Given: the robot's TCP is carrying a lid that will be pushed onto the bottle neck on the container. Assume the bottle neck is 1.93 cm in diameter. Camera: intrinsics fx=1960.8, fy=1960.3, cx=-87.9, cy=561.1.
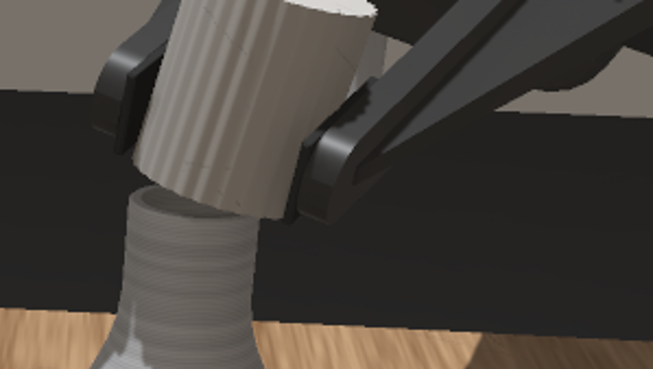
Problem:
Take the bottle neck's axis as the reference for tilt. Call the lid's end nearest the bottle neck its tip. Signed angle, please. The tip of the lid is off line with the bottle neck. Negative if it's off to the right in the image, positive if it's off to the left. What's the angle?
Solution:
13.1°
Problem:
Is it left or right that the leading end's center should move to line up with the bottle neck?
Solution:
Left
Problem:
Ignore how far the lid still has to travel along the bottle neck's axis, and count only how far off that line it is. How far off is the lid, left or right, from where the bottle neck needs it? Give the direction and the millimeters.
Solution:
3 mm right
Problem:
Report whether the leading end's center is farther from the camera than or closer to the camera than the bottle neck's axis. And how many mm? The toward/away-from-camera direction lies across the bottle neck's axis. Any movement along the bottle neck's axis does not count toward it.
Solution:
Closer, 1 mm
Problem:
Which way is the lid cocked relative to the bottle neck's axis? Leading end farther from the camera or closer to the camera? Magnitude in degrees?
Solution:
Farther, 0.2°
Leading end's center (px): [218, 183]
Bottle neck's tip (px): [194, 200]
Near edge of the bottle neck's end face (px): [192, 218]
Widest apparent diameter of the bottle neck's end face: 131 px
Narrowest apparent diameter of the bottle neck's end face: 36 px
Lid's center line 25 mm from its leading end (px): [275, 14]
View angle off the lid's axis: 75.1°
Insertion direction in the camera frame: [-0.02, 0.89, 0.45]
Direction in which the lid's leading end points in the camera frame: [-0.24, 0.85, 0.47]
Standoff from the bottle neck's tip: 3 mm
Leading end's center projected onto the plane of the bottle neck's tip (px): [216, 204]
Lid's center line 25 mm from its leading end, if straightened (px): [235, 7]
